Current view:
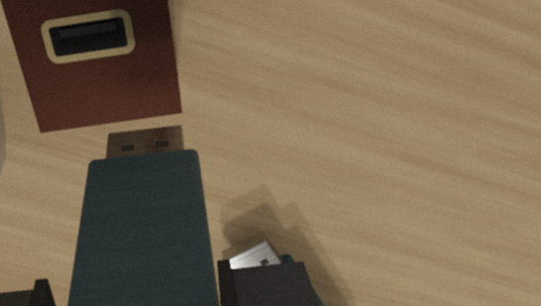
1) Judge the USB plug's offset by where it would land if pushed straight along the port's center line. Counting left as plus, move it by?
11 mm
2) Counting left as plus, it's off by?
-11 mm
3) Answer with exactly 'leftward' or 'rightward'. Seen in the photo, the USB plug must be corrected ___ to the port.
leftward
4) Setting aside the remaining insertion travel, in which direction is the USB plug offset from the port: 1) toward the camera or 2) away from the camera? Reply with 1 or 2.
2
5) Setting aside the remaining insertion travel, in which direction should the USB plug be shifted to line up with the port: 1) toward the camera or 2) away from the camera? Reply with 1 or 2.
1
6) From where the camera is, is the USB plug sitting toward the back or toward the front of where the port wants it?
back
